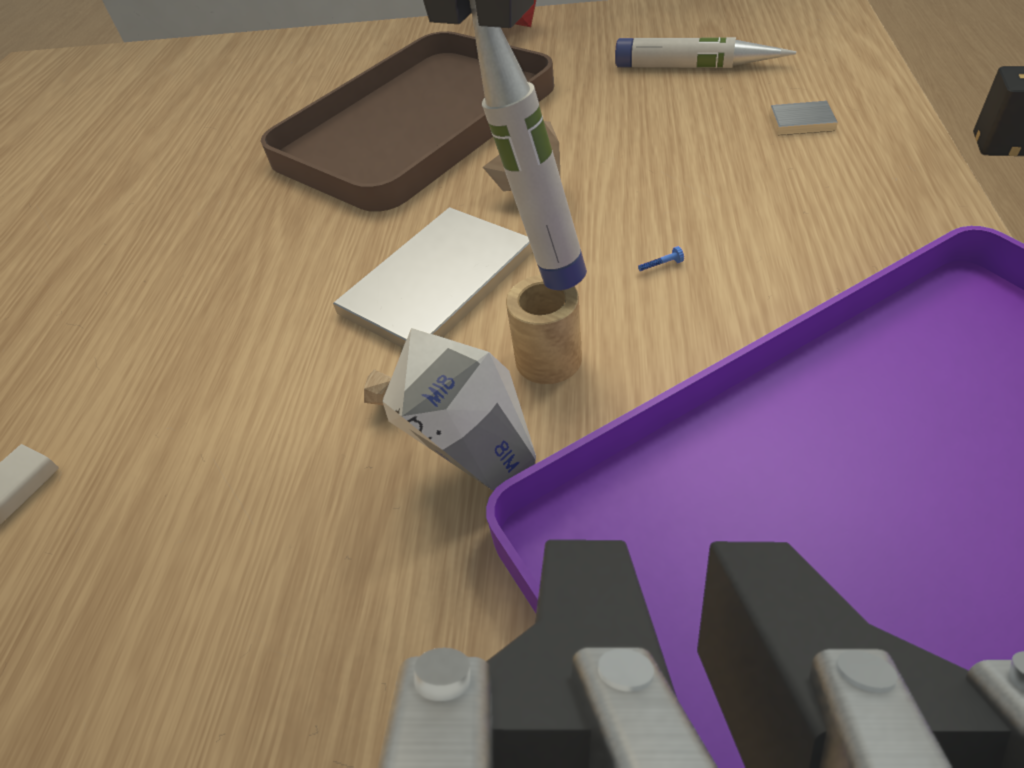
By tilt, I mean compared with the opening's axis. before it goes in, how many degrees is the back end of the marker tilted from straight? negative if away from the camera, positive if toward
-5°
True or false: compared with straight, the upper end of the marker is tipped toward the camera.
False
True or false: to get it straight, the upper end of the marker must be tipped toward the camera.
True
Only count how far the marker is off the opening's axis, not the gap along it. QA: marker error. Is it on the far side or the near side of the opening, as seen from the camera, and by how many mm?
Far side, 3.9 mm
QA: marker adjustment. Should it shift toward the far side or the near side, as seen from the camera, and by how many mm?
Near side, 3.9 mm
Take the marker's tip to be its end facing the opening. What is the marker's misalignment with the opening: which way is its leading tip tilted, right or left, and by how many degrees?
Right, 11 degrees
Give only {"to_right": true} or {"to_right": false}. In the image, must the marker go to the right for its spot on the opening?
{"to_right": false}
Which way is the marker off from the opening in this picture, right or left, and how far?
Right, 9.2 mm
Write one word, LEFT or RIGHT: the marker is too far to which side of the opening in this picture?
RIGHT
